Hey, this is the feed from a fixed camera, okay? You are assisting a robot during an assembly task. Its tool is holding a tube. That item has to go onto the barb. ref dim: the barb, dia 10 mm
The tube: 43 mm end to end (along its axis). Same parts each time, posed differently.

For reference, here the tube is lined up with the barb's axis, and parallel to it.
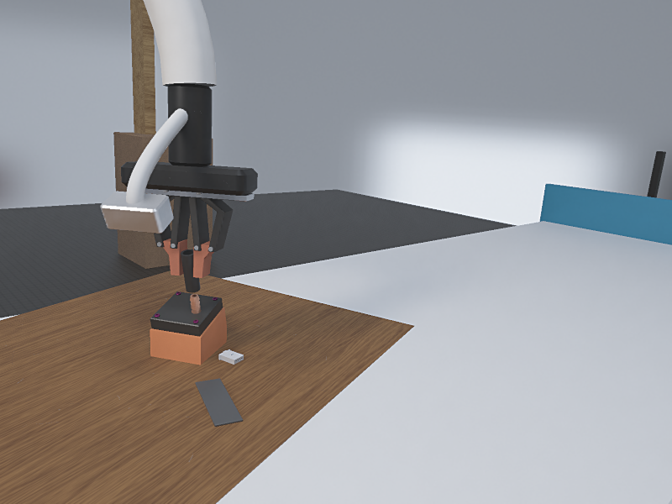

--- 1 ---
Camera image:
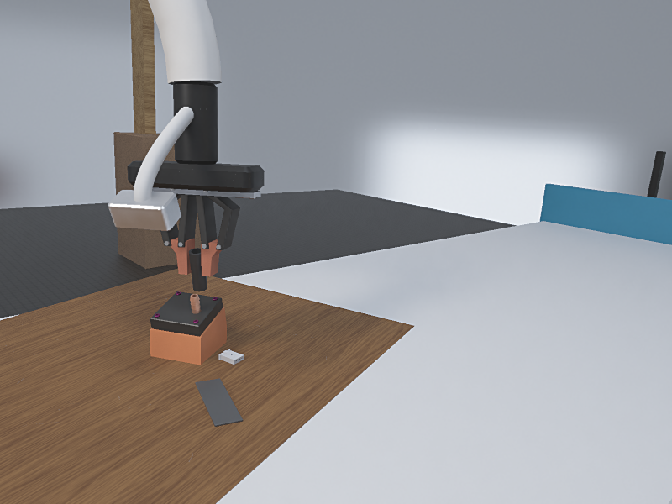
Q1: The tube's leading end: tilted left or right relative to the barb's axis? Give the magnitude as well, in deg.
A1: Left, 1 degree
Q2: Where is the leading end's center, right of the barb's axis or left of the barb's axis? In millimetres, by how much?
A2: Right, 7.3 mm
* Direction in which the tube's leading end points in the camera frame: [-0.02, 0.89, 0.46]

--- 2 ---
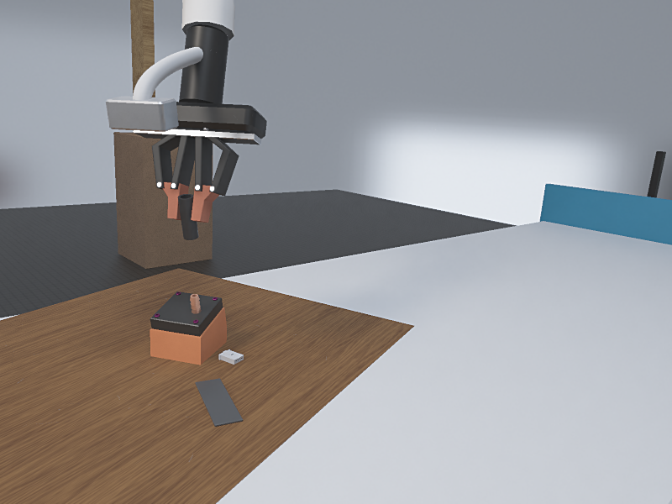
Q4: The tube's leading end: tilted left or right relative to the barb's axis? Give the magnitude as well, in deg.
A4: 0 degrees
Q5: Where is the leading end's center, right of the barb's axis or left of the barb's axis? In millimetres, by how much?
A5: Right, 4.9 mm
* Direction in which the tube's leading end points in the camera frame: [0.00, 0.89, 0.46]

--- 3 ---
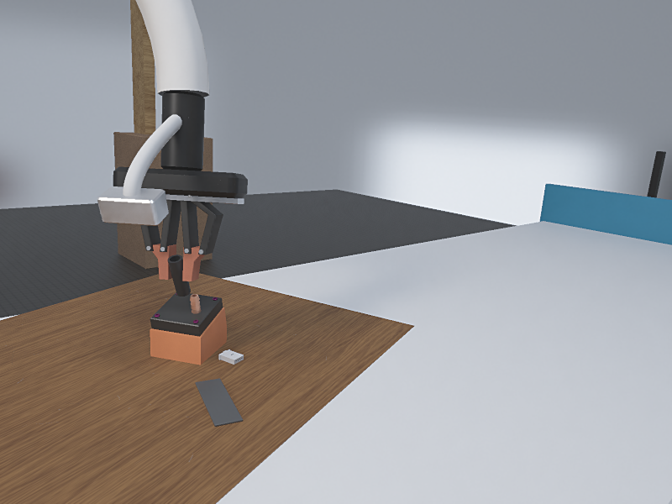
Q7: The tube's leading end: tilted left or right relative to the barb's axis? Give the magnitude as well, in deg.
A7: Right, 5 degrees
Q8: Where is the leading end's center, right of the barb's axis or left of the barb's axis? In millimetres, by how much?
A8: Left, 10.0 mm
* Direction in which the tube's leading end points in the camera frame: [0.05, 0.83, 0.56]

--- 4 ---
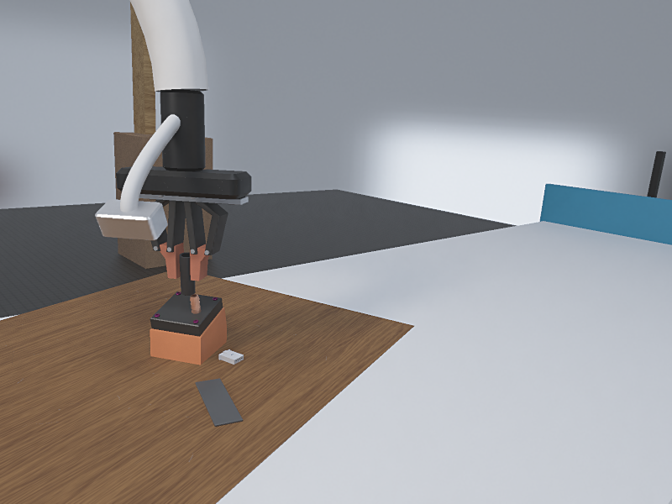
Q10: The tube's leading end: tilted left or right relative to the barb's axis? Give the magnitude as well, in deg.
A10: Left, 5 degrees
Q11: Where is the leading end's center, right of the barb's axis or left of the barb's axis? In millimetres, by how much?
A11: Left, 5.5 mm
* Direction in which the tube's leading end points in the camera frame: [-0.07, 0.92, 0.39]

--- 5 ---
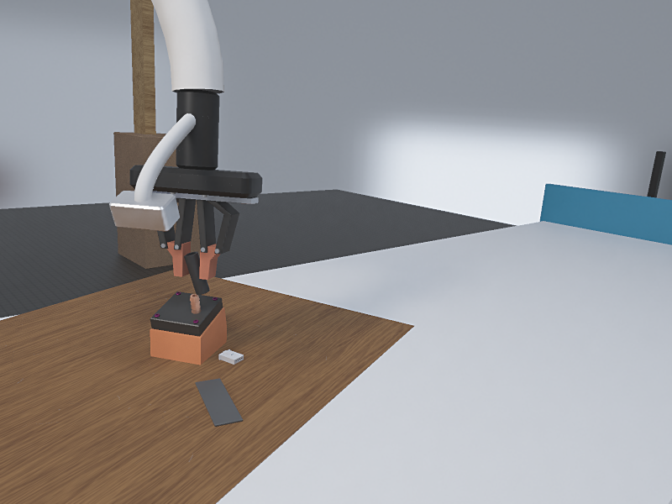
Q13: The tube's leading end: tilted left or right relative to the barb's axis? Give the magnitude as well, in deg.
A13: Right, 9 degrees
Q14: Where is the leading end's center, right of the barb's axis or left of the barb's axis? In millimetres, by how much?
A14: Right, 9.5 mm
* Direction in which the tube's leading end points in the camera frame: [0.22, 0.93, 0.29]

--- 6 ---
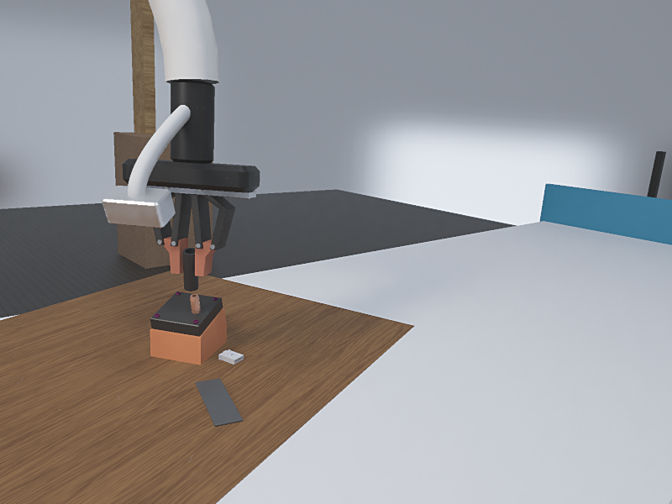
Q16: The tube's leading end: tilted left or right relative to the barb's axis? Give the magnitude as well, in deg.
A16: Left, 5 degrees
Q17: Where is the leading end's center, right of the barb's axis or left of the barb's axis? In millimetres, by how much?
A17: Left, 1.7 mm
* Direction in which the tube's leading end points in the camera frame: [-0.11, 0.87, 0.48]

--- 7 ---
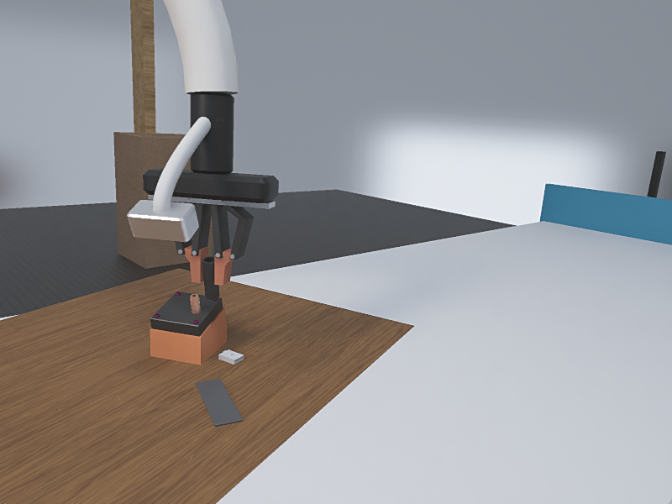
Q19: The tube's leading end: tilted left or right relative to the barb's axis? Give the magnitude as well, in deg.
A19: Left, 2 degrees
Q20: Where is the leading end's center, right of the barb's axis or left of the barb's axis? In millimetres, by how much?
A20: Right, 18.4 mm
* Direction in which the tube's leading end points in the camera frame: [-0.04, 0.89, 0.46]
